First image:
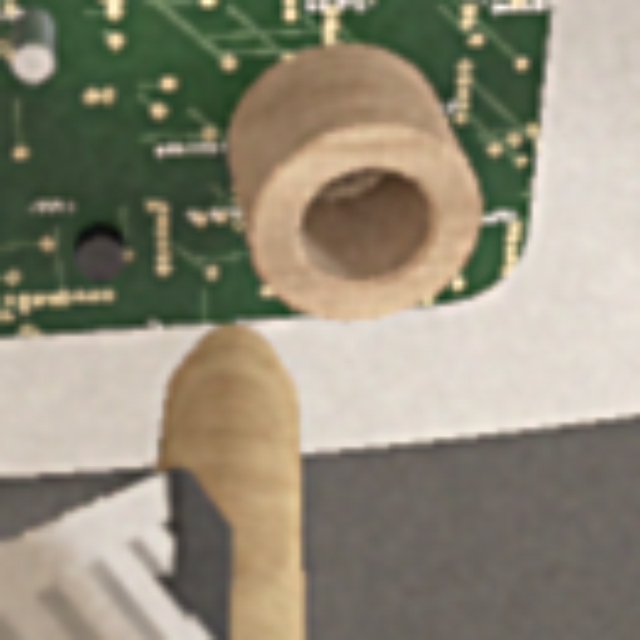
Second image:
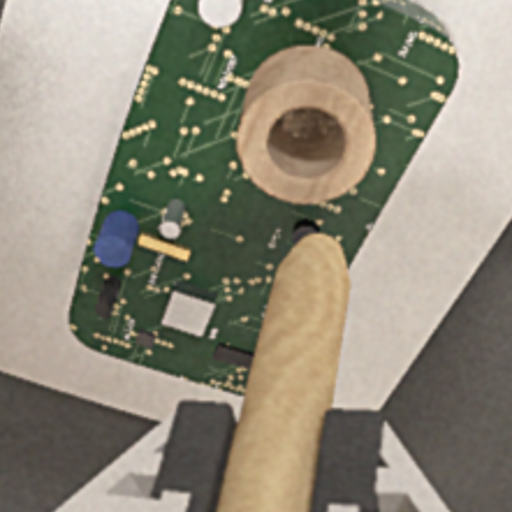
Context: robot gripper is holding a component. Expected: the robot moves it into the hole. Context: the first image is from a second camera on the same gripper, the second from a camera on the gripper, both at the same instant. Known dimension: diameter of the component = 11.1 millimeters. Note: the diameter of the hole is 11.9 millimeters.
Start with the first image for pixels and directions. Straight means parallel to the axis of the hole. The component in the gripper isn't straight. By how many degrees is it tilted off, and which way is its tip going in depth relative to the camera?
7.9°, tip away from the camera

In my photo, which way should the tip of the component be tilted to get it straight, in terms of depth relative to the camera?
Toward the camera

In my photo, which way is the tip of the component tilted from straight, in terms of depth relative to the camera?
Away from the camera

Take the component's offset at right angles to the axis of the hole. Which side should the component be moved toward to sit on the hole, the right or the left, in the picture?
right

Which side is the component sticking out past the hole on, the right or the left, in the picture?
left

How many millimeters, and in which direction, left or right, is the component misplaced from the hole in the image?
14.1 mm, left

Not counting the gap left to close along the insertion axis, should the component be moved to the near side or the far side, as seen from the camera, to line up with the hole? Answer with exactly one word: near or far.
near

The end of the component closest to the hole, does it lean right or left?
It leans right.

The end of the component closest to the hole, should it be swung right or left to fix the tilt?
It should be swung left.

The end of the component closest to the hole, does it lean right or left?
It leans right.
